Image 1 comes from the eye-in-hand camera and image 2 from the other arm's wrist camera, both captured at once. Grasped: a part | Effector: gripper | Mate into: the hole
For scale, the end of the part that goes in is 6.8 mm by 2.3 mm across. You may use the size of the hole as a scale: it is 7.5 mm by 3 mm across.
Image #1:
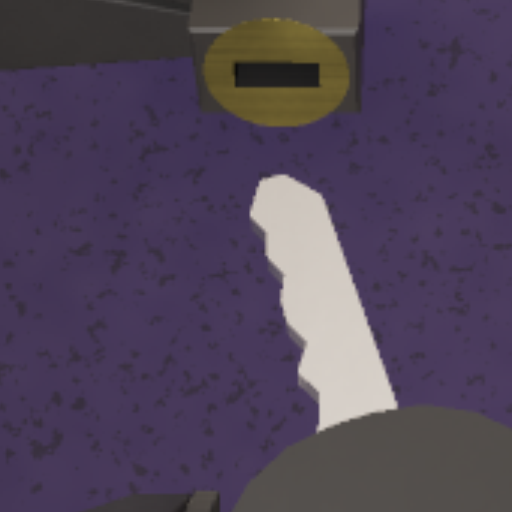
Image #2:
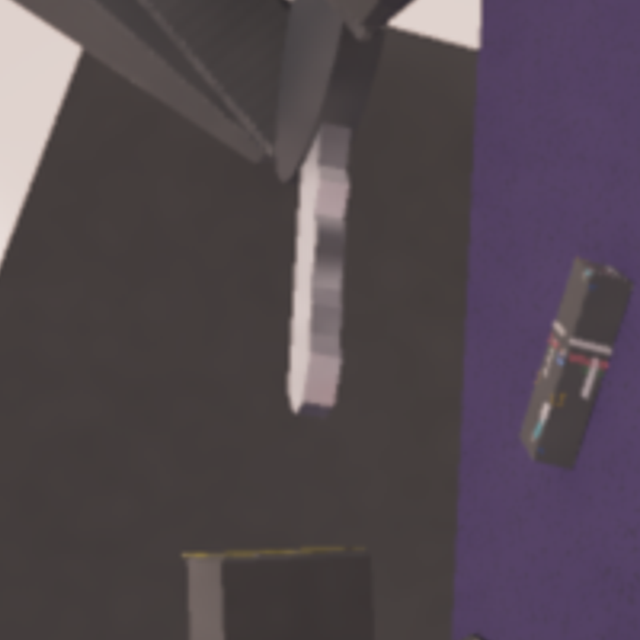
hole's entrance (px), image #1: (276, 74)
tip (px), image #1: (273, 184)
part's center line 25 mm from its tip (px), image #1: (363, 453)
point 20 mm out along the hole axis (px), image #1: (257, 248)
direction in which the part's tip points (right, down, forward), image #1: [-0.33, -0.78, 0.53]
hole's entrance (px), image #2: (273, 552)
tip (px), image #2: (313, 409)
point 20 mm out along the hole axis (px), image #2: (263, 272)
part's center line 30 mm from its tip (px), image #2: (330, 77)
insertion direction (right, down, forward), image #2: [0.04, 1.00, -0.06]
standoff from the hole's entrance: 10 mm
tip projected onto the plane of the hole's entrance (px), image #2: (319, 550)
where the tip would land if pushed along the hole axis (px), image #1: (281, 102)
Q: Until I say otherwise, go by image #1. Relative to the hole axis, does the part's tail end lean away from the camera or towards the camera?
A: away
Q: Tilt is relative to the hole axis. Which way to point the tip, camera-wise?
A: Away from the camera.
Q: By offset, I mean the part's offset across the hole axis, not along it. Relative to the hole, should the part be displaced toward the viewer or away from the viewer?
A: Toward the viewer
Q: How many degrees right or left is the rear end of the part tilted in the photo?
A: 20.2° right.
